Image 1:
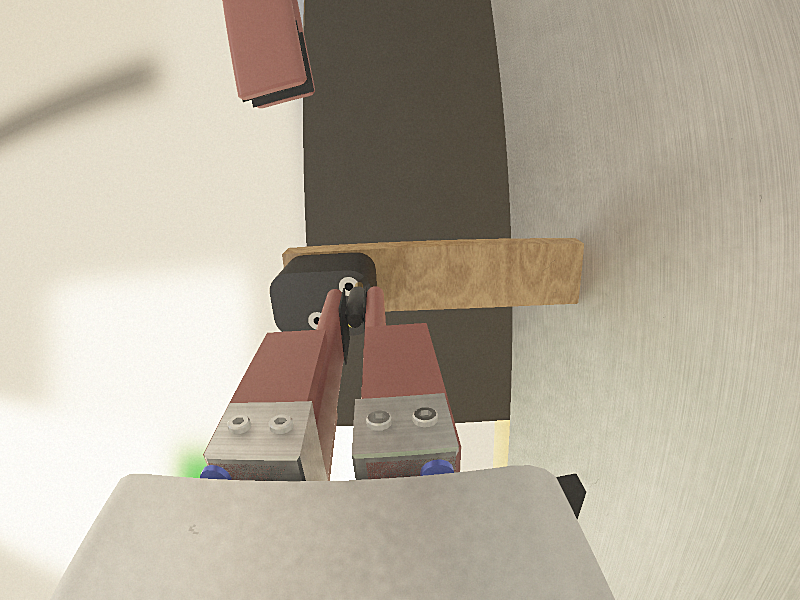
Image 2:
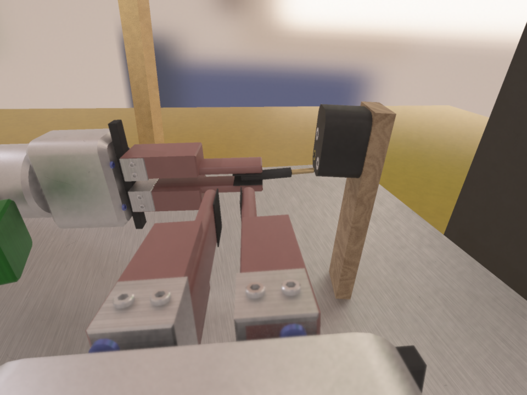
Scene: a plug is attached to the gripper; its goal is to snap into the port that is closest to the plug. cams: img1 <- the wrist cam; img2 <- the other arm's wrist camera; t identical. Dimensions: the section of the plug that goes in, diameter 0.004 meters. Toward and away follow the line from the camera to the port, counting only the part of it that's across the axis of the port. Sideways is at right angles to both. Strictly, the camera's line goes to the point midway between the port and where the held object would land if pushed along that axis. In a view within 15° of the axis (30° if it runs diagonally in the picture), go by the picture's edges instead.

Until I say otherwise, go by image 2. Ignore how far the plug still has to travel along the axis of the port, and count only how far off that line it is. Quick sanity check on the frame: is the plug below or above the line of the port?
Below
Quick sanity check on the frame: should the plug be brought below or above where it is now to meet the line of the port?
Above
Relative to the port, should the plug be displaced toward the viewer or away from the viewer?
Toward the viewer
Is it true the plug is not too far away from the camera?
No
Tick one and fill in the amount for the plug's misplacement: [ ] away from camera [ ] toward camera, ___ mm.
Away from camera, 1 mm
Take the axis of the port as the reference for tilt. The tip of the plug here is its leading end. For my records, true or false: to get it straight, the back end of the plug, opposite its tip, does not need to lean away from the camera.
False
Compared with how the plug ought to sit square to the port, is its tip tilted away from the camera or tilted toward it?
Away from the camera
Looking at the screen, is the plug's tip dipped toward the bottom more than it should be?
No
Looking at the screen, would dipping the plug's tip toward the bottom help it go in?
Yes
